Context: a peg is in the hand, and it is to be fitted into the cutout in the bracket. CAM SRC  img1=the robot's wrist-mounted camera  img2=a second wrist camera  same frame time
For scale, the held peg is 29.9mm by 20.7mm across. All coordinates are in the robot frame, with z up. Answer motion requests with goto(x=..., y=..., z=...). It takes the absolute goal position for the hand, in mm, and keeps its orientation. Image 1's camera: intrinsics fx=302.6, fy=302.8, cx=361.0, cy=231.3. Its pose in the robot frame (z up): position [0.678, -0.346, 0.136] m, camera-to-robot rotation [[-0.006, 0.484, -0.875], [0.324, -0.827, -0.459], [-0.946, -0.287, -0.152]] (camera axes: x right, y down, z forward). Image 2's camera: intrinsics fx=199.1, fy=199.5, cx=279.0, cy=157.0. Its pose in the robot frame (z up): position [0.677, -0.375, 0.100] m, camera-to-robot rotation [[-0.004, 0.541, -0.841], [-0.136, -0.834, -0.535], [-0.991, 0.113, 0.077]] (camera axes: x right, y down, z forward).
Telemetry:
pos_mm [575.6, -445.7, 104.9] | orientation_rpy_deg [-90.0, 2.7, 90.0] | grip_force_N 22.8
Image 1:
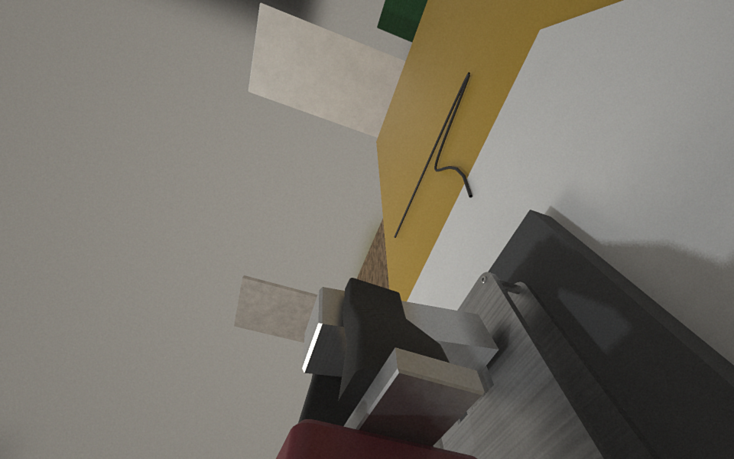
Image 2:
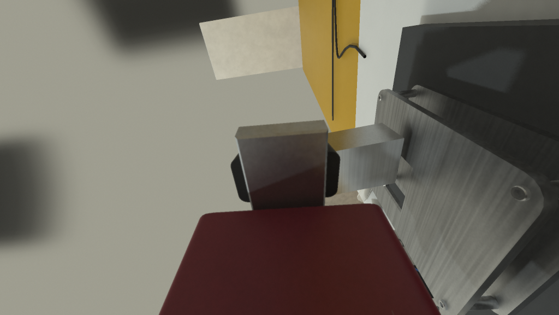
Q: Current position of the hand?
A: [575.6, -445.7, 104.9]
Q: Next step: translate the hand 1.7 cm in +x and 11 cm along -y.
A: goto(x=592.6, y=-555.7, z=104.9)
